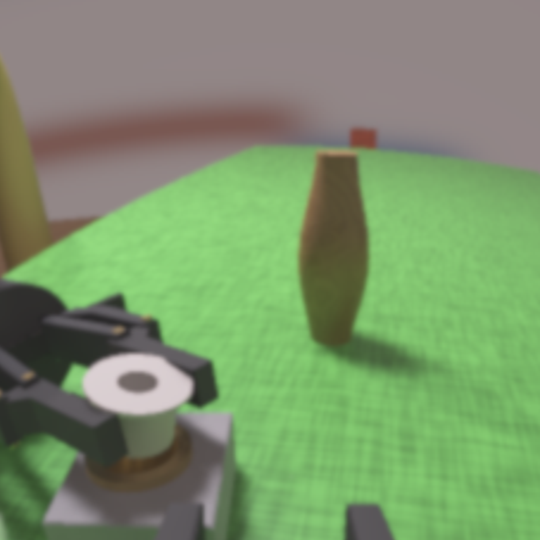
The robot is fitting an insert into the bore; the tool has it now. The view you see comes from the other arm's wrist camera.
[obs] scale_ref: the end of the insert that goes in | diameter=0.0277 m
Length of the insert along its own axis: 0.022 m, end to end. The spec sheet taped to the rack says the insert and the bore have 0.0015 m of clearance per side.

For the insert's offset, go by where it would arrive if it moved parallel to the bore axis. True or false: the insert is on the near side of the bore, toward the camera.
False

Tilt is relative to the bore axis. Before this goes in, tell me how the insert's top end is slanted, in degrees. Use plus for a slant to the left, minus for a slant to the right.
-10°

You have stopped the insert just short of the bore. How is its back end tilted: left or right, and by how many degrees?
Right, 10°

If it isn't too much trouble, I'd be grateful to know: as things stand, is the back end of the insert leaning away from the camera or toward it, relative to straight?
Toward

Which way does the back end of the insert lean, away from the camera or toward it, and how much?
Toward the camera, 5 degrees.

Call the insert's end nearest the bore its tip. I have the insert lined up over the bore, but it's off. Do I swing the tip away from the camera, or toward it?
Toward the camera.
